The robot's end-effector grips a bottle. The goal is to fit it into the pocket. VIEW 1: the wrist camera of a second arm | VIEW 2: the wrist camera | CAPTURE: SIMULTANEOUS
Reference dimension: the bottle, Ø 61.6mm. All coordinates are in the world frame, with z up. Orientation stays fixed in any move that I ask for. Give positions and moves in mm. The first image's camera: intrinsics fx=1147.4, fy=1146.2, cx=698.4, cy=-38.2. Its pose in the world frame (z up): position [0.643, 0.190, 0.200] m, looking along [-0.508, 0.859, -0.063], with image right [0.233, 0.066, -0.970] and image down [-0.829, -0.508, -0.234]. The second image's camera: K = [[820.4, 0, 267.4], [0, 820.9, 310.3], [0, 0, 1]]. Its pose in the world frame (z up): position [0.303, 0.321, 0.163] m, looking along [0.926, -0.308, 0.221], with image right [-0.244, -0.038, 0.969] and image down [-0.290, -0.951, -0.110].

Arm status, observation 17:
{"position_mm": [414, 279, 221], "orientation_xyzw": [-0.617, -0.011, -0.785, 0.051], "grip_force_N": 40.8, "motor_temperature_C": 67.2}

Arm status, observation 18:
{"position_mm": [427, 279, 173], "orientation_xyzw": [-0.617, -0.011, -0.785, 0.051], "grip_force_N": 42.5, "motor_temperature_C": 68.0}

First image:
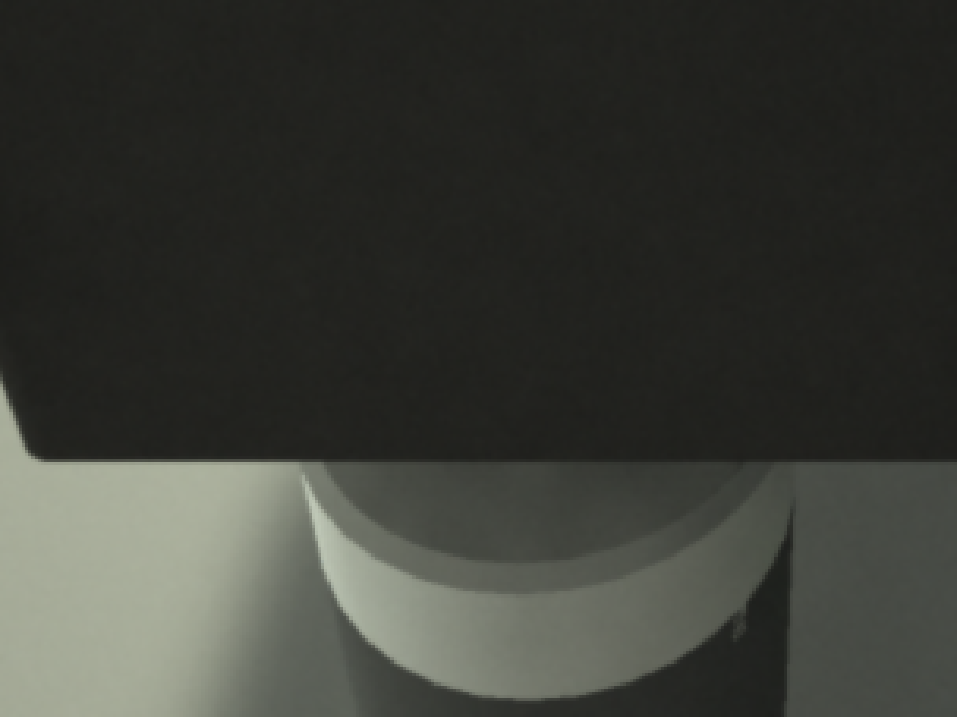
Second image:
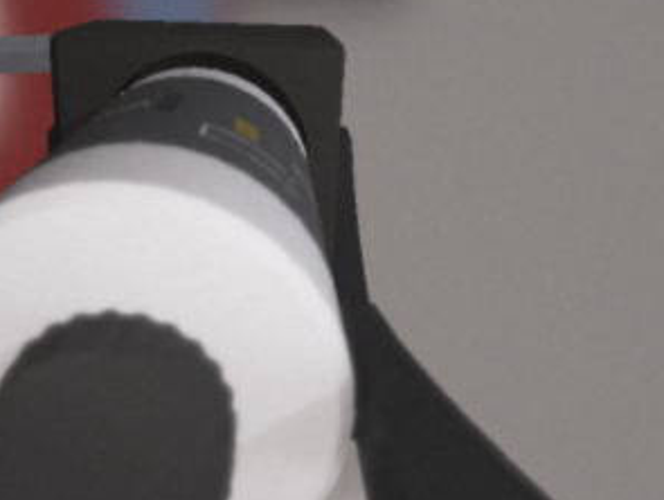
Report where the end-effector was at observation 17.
[414, 279, 221]
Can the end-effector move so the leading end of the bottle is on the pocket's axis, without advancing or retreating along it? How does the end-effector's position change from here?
[0, 1, 0]
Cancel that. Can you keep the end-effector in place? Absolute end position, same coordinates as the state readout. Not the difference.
[427, 279, 173]
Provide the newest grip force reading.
42.5 N
